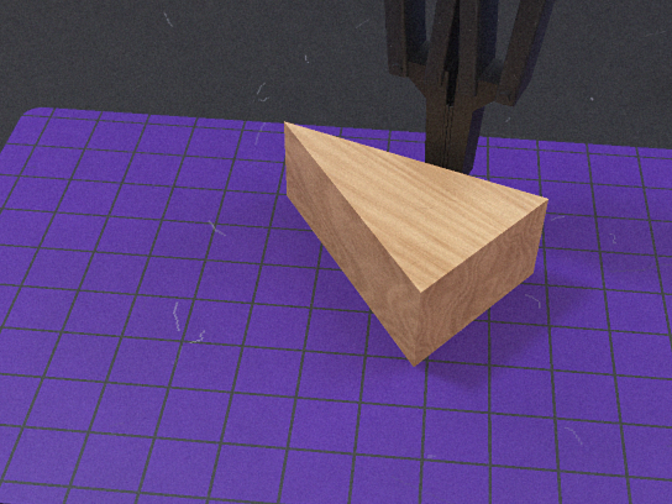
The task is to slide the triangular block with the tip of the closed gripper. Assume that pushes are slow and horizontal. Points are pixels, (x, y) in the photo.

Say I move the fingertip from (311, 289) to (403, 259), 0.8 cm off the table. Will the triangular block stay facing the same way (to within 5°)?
Yes.
